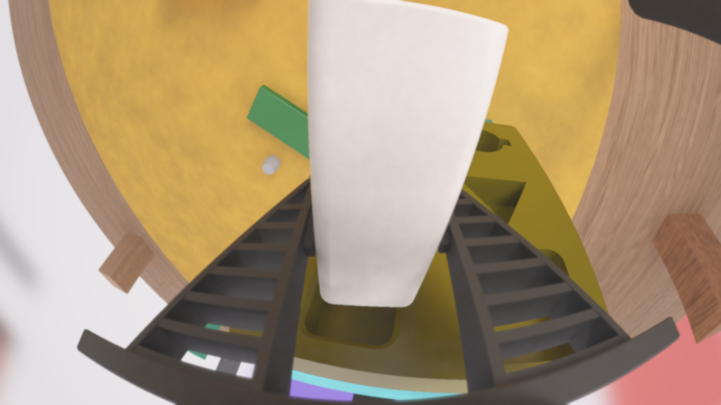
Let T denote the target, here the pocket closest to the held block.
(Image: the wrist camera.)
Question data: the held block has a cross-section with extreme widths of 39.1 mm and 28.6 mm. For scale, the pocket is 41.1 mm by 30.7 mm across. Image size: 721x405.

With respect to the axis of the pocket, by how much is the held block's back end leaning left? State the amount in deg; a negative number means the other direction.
-7

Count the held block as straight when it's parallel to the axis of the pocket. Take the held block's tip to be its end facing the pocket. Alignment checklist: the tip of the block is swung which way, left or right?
left

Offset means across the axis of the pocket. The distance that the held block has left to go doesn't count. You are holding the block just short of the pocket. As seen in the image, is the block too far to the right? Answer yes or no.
Yes

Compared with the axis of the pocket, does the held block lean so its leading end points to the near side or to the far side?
Far side

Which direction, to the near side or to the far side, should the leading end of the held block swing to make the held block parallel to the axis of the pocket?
Near side

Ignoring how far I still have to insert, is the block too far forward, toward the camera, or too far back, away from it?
It's too far back.

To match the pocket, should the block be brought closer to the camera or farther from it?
Closer

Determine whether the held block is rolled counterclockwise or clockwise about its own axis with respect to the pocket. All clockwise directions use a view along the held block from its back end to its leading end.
Counterclockwise

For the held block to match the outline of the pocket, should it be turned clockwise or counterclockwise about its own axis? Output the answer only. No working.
Clockwise

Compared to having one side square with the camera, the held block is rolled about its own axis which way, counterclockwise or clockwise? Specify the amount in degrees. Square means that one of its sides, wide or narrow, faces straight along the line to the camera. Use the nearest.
6° counterclockwise

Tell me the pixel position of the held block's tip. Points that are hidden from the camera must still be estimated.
(368, 254)

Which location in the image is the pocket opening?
(356, 286)

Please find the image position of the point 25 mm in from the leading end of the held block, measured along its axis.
(376, 198)

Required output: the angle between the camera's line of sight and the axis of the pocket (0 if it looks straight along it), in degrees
32

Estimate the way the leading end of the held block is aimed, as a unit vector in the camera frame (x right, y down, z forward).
[-0.07, 0.74, 0.67]

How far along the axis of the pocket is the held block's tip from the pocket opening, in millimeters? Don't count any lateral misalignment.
12.2 mm

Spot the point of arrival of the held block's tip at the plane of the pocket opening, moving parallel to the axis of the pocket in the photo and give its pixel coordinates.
(369, 275)
